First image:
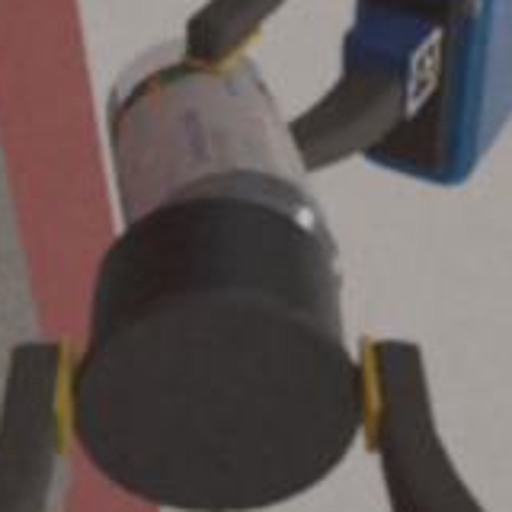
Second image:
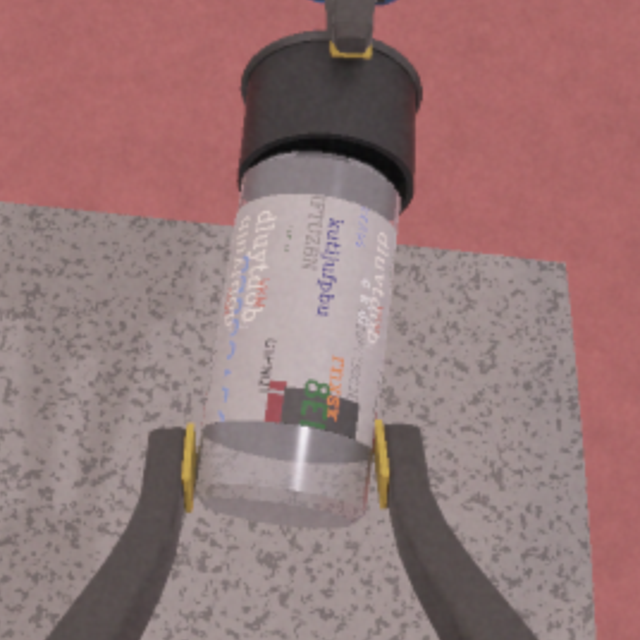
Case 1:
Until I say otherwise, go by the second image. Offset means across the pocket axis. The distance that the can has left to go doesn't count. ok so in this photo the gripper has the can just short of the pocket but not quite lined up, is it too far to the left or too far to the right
too far to the left
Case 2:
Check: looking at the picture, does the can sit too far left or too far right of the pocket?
Too far left
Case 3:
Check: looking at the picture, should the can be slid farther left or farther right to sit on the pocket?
Farther right
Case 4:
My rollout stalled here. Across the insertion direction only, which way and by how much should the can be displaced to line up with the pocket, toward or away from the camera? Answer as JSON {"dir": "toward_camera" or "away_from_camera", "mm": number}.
{"dir": "away_from_camera", "mm": 3.8}
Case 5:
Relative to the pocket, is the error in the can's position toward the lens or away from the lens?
Toward the lens
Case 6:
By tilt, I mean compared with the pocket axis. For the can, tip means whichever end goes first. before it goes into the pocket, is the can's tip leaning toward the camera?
yes
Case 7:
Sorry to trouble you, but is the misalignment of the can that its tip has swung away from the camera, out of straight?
No
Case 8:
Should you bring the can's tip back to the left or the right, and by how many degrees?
The left, 4°
